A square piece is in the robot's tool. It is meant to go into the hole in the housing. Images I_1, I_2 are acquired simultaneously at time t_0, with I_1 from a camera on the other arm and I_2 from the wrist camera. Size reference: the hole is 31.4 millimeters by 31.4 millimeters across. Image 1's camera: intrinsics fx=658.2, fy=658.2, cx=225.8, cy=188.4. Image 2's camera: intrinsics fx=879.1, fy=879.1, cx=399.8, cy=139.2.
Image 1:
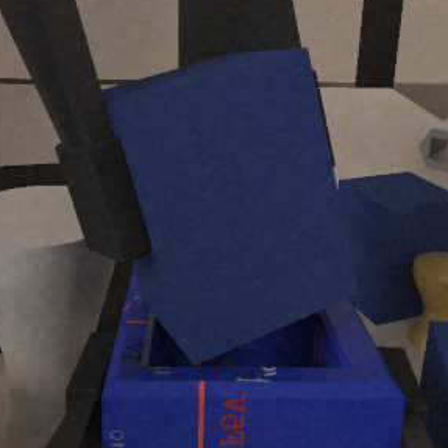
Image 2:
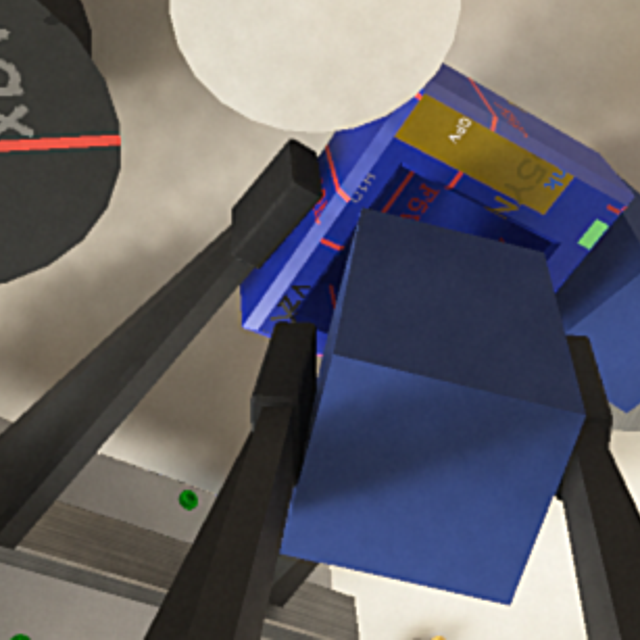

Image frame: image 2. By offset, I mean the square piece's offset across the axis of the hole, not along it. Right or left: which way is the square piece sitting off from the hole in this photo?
left

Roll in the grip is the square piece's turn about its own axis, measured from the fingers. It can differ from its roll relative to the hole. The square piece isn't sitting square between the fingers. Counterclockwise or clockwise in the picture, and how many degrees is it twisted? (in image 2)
Clockwise, 13°

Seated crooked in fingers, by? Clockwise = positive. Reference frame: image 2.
+13°

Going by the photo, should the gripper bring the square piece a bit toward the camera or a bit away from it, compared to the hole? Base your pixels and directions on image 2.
A bit toward the camera, 1.6 mm.

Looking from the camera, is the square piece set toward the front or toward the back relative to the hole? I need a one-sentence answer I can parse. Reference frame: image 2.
It is set toward the back.

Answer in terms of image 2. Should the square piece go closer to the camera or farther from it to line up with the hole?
Closer

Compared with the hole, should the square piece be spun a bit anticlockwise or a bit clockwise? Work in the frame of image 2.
clockwise

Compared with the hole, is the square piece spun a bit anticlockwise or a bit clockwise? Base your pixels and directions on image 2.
anticlockwise

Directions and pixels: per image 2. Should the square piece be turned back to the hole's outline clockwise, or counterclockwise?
clockwise

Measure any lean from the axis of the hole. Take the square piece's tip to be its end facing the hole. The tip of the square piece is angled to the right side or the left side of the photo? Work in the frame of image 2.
It is angled to the right side.

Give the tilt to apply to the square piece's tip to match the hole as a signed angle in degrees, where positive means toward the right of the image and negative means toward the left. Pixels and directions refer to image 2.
-10°

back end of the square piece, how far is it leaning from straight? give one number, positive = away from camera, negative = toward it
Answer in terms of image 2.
-12°
